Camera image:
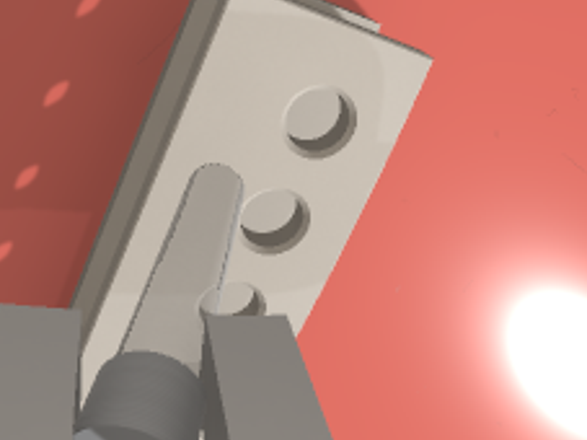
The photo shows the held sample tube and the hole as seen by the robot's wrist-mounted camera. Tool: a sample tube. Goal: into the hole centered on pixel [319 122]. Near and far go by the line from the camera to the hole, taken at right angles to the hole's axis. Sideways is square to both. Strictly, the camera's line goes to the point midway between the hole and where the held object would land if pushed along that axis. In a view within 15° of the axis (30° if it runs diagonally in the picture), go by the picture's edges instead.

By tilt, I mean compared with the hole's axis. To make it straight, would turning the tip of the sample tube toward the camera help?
Yes
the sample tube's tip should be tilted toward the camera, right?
yes
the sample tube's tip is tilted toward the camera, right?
no
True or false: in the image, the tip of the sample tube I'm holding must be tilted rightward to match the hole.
False
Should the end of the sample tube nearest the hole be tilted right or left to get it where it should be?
left
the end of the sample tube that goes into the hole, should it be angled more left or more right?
left
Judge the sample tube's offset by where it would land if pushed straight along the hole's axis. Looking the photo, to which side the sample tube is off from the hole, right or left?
Left
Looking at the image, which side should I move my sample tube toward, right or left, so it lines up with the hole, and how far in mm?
Right, 19.0 mm
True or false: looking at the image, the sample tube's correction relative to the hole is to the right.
True
